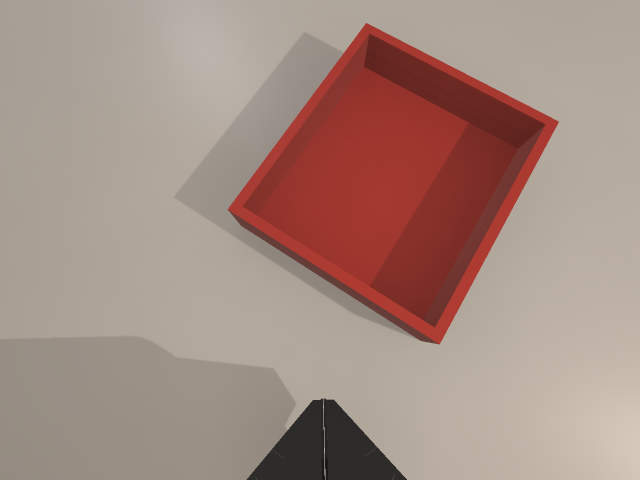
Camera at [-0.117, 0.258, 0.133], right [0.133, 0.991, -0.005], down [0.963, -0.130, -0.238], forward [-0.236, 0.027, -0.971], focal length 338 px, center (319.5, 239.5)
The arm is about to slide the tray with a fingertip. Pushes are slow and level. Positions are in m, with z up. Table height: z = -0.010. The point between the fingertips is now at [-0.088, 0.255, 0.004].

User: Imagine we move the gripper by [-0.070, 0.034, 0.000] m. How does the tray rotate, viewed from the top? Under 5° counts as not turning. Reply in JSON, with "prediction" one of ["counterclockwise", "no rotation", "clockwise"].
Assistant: {"prediction": "no rotation"}

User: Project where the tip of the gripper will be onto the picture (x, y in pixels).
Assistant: [383, 209]

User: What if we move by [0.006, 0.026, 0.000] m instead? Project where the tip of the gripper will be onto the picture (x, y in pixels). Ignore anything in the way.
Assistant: [399, 419]

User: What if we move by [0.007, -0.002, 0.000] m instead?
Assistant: [320, 434]
